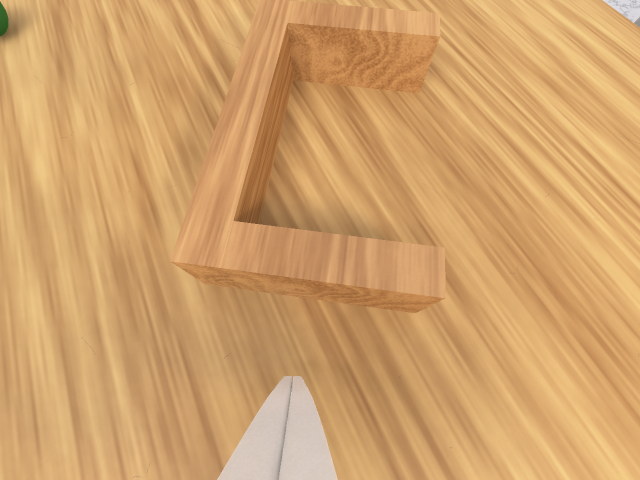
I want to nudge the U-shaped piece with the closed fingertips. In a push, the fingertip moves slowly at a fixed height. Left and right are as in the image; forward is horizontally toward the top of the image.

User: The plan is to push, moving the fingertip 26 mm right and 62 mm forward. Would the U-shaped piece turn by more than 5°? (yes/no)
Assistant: yes

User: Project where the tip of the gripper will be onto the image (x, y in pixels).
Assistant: (356, 229)

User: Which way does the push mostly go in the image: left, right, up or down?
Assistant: up
